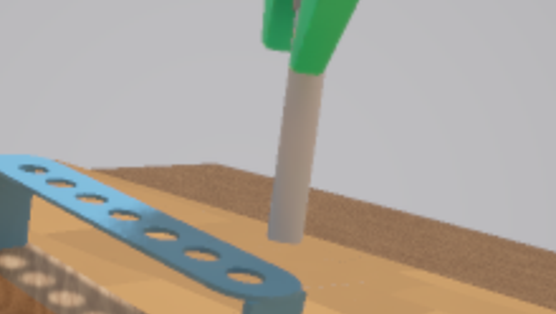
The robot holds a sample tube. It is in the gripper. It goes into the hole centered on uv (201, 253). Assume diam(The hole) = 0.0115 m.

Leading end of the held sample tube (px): (284, 240)
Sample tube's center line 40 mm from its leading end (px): (301, 107)
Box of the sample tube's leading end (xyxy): [268, 237, 300, 244]
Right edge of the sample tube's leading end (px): (300, 242)
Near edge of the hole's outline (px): (199, 259)
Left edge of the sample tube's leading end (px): (268, 238)
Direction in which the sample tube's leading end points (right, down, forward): [-0.13, 0.98, 0.14]
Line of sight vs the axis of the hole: 72°
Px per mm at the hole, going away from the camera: 1.1

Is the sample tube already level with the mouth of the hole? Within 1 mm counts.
No
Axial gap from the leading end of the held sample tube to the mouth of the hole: 5 mm
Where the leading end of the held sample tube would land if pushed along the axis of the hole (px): (281, 255)
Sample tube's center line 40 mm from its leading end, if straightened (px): (310, 110)

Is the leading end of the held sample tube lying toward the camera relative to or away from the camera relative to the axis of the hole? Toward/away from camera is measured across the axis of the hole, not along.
Away

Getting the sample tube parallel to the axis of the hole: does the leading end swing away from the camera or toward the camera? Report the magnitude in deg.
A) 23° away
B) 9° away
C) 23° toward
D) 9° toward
B

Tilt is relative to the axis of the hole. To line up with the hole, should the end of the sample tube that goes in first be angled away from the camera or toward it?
away

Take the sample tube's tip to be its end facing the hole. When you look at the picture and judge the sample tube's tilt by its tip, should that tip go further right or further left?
The tip should go further left.

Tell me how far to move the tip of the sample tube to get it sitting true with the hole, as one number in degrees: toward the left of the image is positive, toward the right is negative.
3°
